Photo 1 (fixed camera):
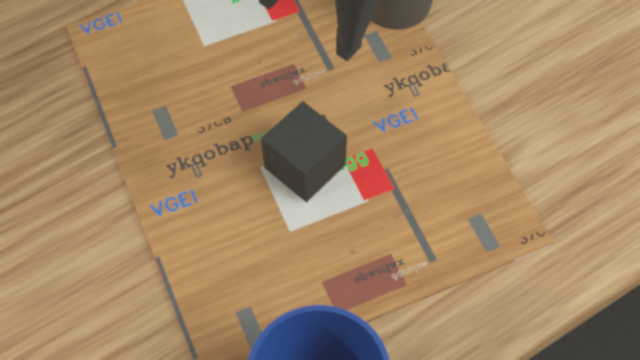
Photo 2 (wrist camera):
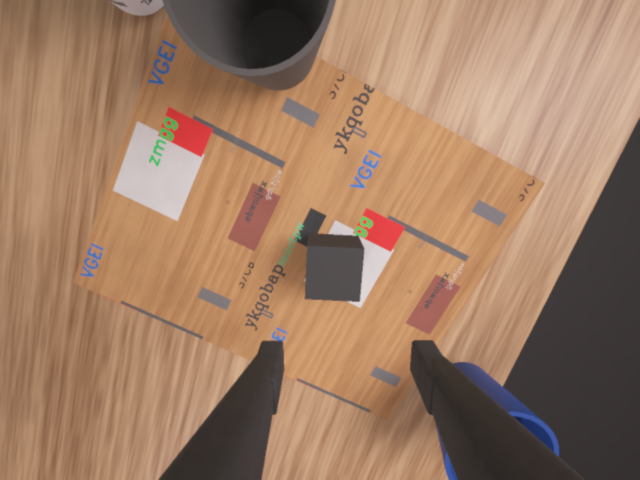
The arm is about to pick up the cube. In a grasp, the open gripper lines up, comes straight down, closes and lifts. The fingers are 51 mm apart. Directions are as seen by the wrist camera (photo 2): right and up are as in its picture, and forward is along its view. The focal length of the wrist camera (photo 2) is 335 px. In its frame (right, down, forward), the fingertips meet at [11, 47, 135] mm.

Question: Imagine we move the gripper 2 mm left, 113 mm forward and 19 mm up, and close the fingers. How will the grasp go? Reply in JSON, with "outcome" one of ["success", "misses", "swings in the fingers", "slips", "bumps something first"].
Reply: {"outcome": "misses"}
